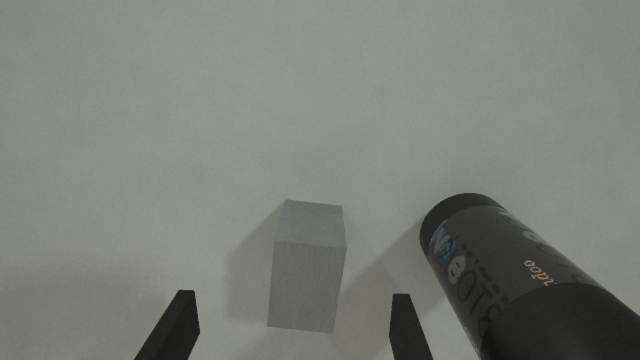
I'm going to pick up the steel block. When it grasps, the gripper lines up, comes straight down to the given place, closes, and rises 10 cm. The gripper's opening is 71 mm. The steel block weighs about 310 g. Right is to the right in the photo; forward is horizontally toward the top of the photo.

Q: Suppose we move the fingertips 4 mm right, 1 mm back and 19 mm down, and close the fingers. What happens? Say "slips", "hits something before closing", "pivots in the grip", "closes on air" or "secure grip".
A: secure grip

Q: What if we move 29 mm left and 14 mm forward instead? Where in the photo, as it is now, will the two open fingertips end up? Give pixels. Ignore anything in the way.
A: (112, 279) and (311, 282)

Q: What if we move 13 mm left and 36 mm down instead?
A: (197, 258) and (347, 260)

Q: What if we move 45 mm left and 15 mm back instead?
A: (85, 342) and (269, 345)

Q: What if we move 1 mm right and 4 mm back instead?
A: (201, 320) and (392, 323)

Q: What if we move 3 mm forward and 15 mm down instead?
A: (210, 279) and (384, 282)

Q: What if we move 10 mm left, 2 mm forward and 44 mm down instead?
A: (209, 246) and (353, 248)

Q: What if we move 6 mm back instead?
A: (199, 325) and (389, 329)
